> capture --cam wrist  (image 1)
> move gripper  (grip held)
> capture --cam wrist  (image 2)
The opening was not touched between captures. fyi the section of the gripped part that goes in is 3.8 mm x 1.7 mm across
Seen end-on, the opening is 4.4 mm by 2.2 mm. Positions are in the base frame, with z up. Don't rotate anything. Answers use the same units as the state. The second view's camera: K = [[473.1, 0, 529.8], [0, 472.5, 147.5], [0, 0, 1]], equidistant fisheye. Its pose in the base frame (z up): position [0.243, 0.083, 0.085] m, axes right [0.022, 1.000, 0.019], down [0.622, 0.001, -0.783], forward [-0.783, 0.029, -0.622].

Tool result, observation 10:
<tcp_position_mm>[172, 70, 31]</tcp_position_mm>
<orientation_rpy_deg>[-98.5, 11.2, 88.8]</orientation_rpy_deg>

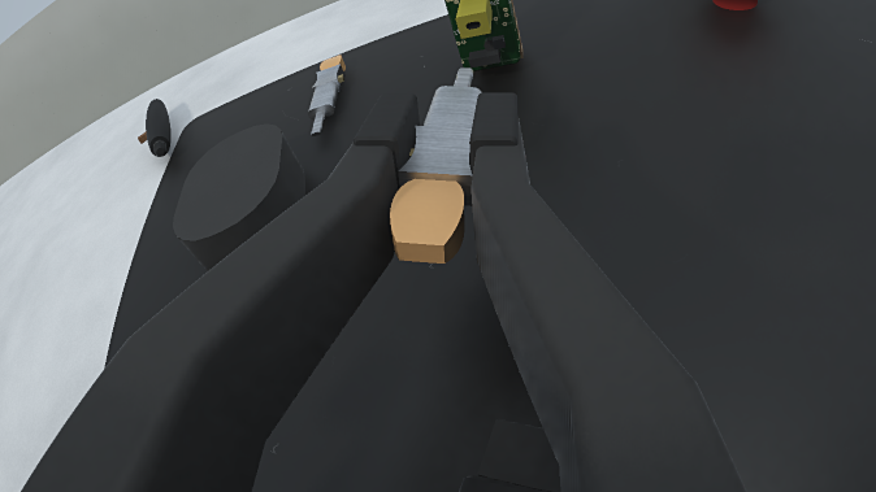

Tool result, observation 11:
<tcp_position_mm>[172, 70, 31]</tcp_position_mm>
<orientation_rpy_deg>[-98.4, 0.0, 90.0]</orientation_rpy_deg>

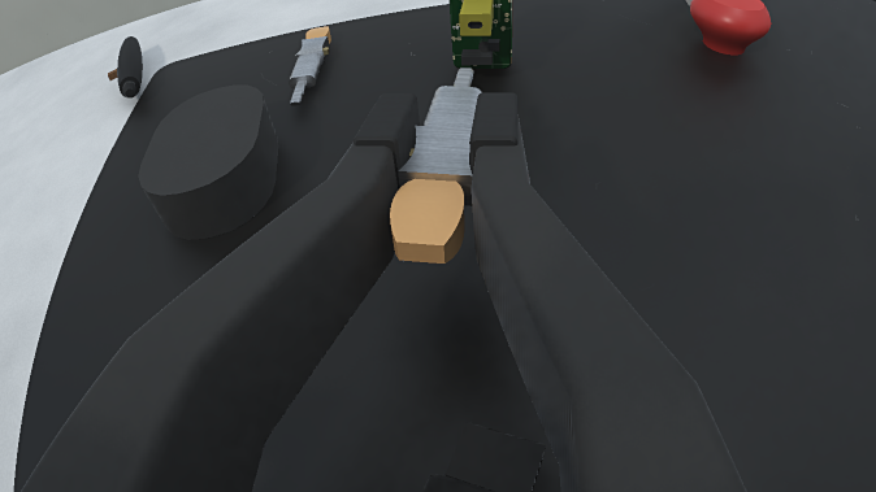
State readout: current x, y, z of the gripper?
[172, 70, 31]
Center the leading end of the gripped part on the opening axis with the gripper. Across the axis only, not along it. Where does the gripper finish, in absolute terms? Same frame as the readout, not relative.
[172, 70, 31]
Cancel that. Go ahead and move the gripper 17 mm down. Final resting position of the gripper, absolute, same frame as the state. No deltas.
[172, 70, 14]
